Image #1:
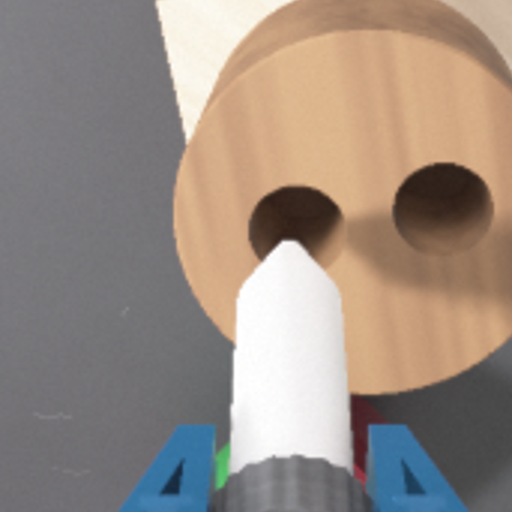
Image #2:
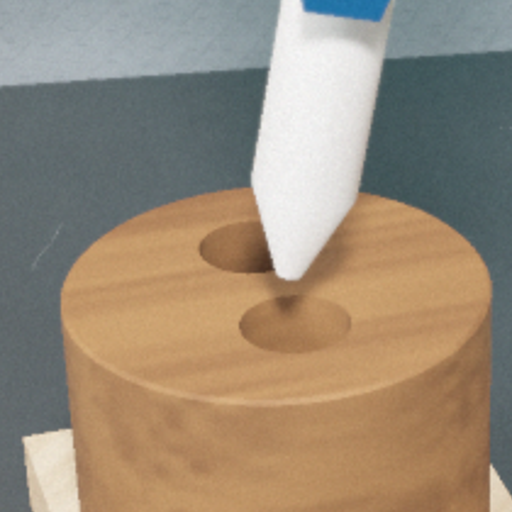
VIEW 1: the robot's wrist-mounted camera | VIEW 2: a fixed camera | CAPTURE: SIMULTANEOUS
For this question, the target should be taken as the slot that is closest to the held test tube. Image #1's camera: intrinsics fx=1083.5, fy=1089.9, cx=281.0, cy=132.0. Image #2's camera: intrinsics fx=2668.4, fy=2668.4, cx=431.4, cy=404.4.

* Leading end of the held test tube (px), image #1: (289, 250)
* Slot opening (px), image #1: (297, 231)
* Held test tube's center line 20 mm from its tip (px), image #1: (290, 346)
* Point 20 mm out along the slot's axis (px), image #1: (290, 293)
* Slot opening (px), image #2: (295, 323)
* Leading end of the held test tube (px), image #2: (289, 273)
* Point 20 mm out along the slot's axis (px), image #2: (289, 186)
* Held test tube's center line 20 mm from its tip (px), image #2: (315, 129)
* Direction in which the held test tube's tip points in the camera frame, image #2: [-0.18, 0.87, 0.46]
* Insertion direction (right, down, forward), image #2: [0.01, 0.84, 0.54]
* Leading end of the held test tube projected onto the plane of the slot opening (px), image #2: (291, 327)
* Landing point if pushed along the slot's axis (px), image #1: (292, 227)

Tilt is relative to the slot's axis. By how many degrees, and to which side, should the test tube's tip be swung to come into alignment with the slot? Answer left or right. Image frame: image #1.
4 degrees, right

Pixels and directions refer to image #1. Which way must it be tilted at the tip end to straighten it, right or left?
right

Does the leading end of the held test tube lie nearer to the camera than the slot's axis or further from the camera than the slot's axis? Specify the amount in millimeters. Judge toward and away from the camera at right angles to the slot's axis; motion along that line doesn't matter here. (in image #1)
Nearer, 0.5 mm

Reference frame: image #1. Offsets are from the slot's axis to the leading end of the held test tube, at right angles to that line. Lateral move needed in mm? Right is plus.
0.9 mm

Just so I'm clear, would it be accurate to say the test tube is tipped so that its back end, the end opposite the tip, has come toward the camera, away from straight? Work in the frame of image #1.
No
